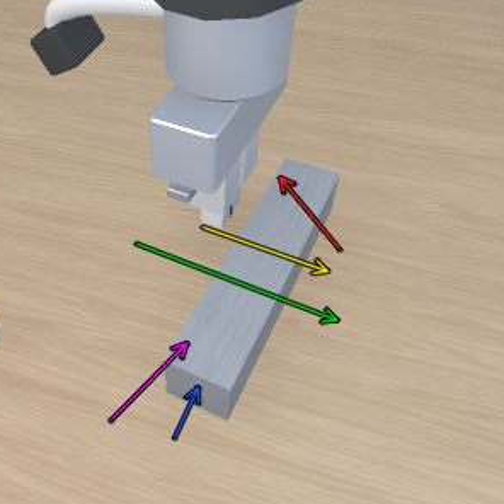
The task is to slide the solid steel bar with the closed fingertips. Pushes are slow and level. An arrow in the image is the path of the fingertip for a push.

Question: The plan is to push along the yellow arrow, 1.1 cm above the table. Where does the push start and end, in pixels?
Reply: From [202, 227] to [327, 271]

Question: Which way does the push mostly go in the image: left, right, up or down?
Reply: right

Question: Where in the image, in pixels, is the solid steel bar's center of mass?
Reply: [260, 274]

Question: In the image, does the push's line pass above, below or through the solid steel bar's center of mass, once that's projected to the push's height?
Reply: Above it

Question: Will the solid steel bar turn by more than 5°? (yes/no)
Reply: yes
